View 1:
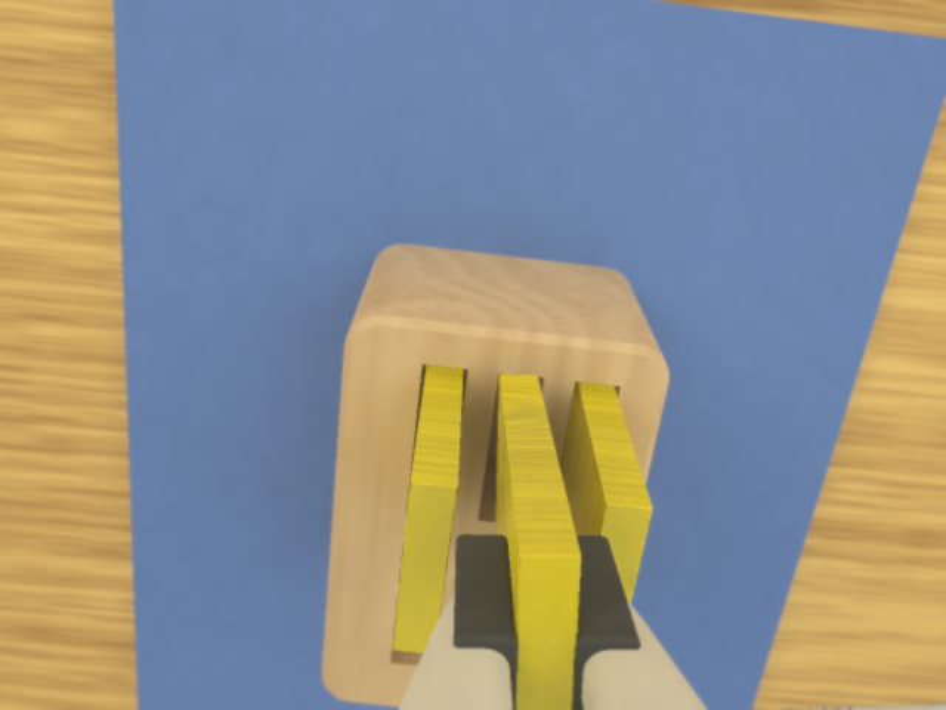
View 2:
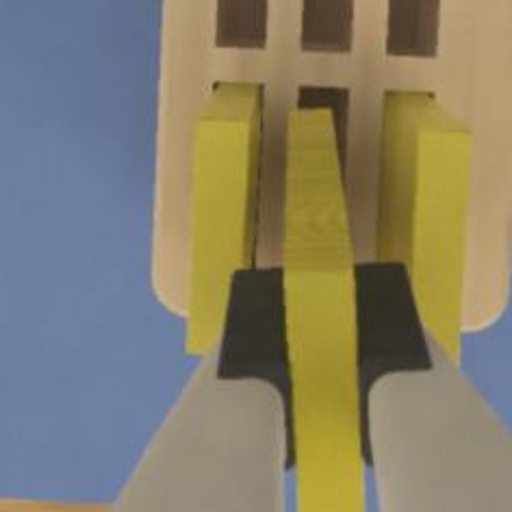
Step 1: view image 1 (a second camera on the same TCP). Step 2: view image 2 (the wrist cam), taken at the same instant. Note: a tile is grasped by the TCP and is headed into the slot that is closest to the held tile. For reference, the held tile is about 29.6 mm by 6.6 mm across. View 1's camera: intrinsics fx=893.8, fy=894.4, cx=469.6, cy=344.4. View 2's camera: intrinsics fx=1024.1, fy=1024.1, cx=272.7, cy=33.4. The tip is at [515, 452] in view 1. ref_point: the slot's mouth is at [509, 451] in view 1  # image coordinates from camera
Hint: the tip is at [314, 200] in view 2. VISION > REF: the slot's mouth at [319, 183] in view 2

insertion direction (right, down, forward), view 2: [0.02, -0.05, 1.00]

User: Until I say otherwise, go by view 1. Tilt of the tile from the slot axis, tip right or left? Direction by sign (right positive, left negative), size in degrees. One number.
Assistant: -1

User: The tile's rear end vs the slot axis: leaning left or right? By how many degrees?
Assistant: right, 1°
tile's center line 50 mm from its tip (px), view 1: [536, 607]
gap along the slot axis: 3.6 mm
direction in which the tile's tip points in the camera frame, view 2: [0.02, -0.17, 0.99]

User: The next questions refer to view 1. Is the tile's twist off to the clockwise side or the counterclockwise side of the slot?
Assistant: counterclockwise
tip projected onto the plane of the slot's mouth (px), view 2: [314, 195]
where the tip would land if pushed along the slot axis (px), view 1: [515, 442]
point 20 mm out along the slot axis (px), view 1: [513, 512]

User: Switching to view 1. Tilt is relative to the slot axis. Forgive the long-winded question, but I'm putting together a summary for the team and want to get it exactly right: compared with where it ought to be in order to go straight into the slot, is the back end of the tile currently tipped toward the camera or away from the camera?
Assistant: Toward

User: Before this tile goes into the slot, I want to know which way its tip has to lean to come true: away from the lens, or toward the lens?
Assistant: Toward the lens

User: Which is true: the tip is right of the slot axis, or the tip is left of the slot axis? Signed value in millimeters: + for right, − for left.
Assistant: 1.1
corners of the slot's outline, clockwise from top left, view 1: [498, 372], [544, 377], [520, 525], [477, 520]

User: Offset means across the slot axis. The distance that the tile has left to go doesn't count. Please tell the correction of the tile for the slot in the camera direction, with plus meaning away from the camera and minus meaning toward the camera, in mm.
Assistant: +1.9 mm

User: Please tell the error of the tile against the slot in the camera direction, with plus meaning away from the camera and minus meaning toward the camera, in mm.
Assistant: -1.9 mm
